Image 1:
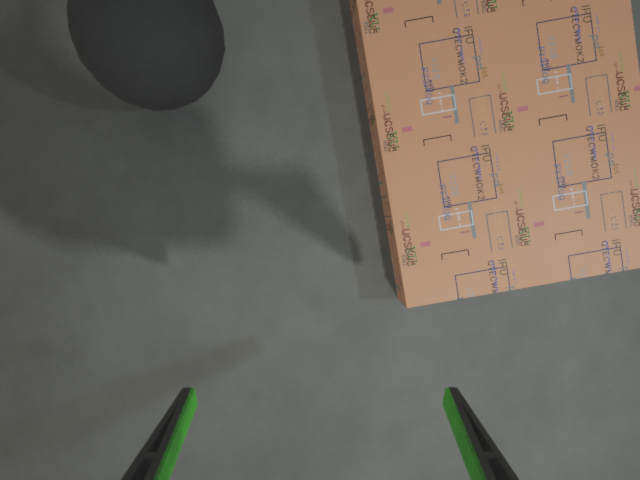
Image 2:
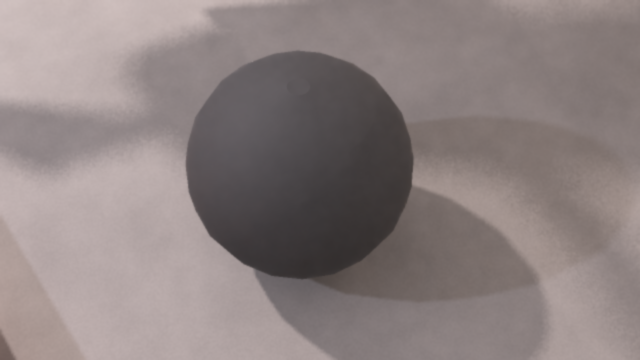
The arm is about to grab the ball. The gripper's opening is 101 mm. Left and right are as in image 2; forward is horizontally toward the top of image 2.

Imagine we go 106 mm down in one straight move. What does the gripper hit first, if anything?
The table
